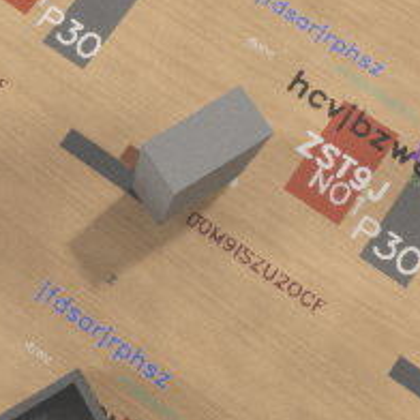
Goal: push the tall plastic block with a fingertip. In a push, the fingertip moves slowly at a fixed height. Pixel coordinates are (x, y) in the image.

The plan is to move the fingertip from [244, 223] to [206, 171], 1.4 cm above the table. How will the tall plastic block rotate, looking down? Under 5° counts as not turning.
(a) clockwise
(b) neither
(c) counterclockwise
c
